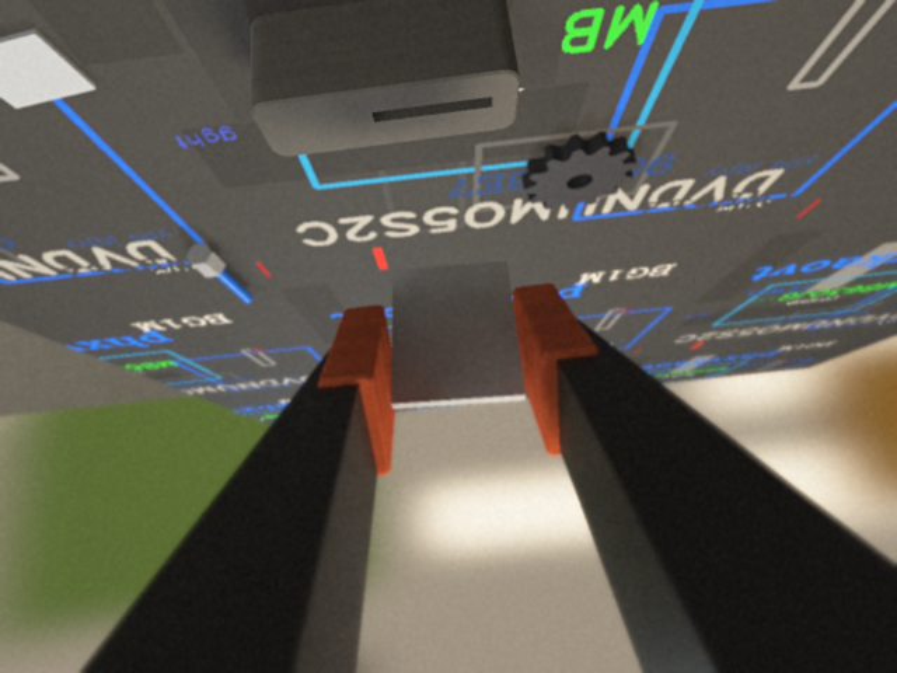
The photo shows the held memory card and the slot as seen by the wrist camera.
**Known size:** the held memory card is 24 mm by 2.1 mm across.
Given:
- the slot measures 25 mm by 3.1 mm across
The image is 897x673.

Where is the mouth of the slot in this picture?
[432, 109]
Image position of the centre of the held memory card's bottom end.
[450, 268]
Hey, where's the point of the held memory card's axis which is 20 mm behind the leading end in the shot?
[454, 346]
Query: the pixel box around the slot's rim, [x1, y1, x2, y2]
[371, 96, 492, 122]
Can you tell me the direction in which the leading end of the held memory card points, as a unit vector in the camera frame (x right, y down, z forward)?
[-0.03, -0.82, 0.57]
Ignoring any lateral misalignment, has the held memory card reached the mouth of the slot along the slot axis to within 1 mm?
no
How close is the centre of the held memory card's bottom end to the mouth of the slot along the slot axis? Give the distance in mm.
30.9 mm
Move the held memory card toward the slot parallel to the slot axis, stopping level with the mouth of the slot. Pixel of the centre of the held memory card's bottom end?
[435, 143]
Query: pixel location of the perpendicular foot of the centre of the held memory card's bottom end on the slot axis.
[448, 244]
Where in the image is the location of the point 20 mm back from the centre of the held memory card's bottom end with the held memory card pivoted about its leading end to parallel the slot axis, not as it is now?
[460, 359]
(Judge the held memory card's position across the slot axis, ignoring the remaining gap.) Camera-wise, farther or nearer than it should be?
Farther
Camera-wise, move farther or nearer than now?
Nearer
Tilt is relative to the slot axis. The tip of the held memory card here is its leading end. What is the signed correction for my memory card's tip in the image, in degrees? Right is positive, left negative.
-2°
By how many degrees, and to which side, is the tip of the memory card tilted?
2° to the right
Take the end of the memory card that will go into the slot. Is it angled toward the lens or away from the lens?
Away from the lens
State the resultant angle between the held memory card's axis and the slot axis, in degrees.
19
